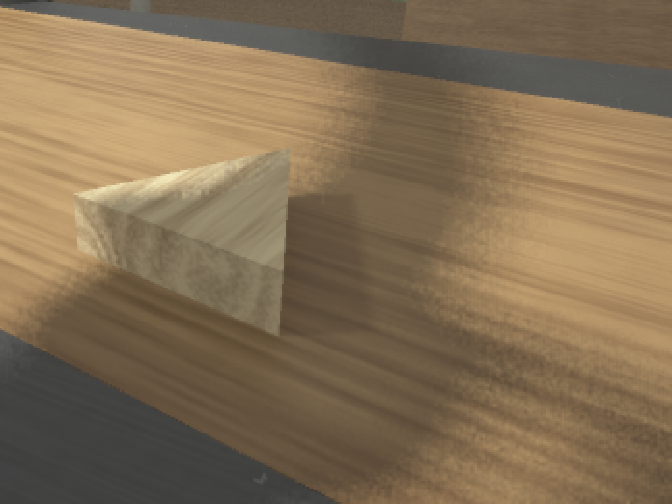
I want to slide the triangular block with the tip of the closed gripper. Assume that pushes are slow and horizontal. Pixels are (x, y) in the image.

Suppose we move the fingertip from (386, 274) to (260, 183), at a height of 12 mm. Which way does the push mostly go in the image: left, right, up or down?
left

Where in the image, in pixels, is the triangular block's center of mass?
(215, 225)

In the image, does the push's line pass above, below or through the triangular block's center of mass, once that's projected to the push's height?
Above it

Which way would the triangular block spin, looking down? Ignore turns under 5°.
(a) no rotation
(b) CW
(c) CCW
c
